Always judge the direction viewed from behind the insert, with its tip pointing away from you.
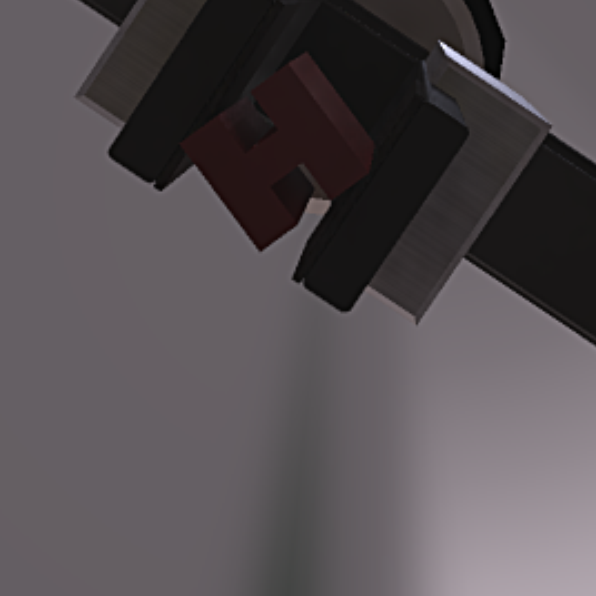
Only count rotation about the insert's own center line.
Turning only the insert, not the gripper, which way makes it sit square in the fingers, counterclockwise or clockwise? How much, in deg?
19.8 deg clockwise
